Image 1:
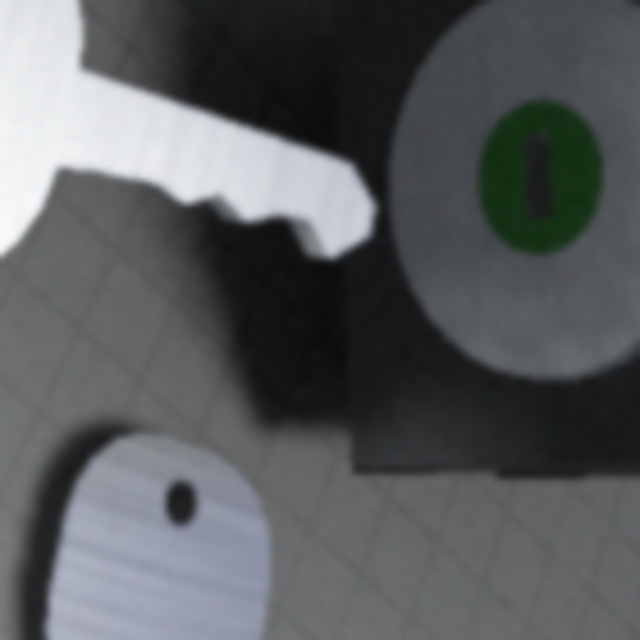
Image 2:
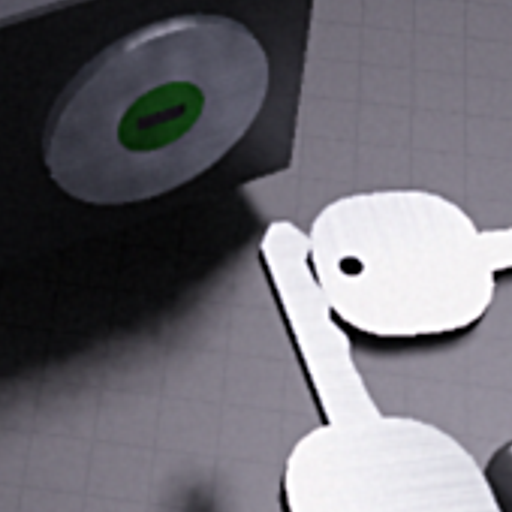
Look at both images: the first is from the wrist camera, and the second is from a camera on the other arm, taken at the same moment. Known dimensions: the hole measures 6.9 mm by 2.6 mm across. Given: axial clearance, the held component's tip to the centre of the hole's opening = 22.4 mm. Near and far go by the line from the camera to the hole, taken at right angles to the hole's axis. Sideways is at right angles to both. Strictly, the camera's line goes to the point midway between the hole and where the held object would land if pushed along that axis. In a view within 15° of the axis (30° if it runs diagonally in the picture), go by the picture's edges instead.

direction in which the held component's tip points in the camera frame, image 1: [0.75, 0.29, 0.59]
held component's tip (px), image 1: (358, 219)
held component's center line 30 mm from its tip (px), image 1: (29, 112)
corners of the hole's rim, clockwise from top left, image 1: (523, 136), (549, 132), (554, 218), (528, 221)
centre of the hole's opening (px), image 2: (160, 117)
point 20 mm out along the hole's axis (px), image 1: (374, 156)
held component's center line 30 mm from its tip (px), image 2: (362, 443)
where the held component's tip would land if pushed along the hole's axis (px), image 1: (546, 237)
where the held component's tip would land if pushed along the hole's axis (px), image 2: (194, 104)

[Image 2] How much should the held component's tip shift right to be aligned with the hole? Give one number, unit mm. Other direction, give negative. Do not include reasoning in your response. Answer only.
-4.6

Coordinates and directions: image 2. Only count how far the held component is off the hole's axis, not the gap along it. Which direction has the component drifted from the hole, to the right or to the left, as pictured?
It has drifted to the right.
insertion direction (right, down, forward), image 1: [0.72, 0.14, 0.68]
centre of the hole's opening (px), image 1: (538, 177)
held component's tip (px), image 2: (277, 229)

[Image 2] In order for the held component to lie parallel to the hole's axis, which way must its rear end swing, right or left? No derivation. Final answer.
right

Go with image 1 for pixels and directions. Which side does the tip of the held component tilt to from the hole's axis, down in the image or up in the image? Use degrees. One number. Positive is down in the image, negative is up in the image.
9

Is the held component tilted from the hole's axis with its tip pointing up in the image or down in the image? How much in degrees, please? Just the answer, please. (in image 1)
down, 9 degrees
